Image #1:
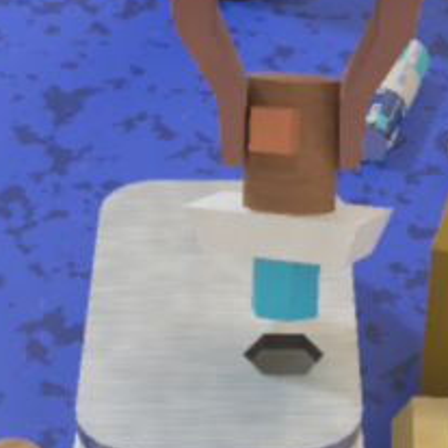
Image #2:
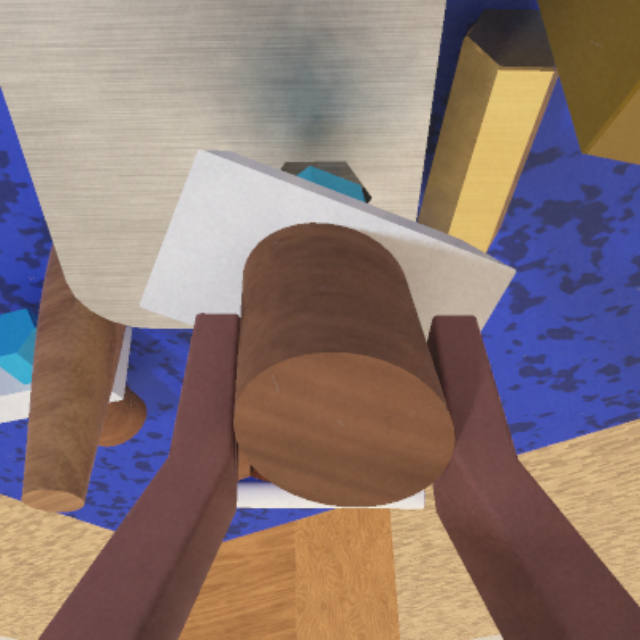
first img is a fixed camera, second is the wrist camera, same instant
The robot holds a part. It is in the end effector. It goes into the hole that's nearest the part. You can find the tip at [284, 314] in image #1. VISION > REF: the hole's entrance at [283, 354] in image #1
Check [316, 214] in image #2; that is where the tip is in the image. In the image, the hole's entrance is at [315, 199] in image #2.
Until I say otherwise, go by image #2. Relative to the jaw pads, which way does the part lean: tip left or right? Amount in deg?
1 degree left
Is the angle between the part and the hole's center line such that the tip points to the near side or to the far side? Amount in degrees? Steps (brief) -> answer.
If it were straight, the part would be seen about 45° from end-on
It's seen about 23° from end-on
Its back end leans 45 - 23 = 22° to the near side, so its tip points to the far side
Answer: 22 degrees to the far side
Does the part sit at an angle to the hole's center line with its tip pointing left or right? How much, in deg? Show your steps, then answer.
Tip at [316, 214]
50 mm back along its center line: [332, 337]
If it were straight, that would be at [323, 422]
The difference has a component of 11.0 px right
At about 6.16 px/mm, that's 11.0 / 6.16 = 1.8 mm
Its back end leans asin(1.8 / 50) = 2° that way, so its tip points left
Answer: 2 degrees left
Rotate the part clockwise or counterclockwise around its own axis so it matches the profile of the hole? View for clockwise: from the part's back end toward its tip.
Counterclockwise
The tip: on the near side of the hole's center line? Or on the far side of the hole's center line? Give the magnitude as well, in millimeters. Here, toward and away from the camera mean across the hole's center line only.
6.0 mm to the near side
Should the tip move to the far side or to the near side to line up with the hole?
Far side
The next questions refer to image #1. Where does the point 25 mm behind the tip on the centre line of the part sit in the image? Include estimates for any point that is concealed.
[287, 234]
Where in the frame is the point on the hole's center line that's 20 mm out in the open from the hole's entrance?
[285, 301]
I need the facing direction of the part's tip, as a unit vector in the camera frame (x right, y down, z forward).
[-0.05, 0.99, 0.09]
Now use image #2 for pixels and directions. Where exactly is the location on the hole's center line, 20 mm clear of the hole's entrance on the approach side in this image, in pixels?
[317, 266]
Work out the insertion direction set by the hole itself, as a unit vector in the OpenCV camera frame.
[0.01, -0.75, 0.66]
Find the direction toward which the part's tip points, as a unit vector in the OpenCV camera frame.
[0.00, -0.45, 0.89]
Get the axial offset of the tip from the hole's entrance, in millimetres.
10.9
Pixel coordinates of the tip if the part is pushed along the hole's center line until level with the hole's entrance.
[315, 179]
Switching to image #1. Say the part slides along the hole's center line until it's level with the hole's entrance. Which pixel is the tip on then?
[283, 342]
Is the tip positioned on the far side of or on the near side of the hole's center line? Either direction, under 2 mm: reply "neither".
Far side
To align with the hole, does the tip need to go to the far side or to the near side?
Near side
